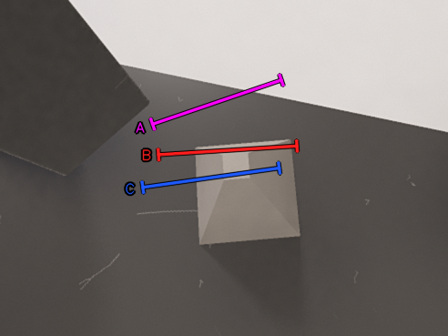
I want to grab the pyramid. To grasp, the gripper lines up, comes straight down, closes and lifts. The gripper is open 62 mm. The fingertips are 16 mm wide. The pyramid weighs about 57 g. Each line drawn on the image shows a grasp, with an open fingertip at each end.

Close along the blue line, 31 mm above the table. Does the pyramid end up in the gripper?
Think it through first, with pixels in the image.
Open fingertips: (142, 187) and (279, 168)
Way in: clear.
The fingers overlap it by 27 mm from their tips.
Width at the pads: 29 mm
Once gripped, the pads press on it about 20° from head-on.
Weight: about 57 g
Center of mass: (243, 184), 3 mm horizontally from the middle of where it's gripped
The pads can hold that.
Answer: Yes.
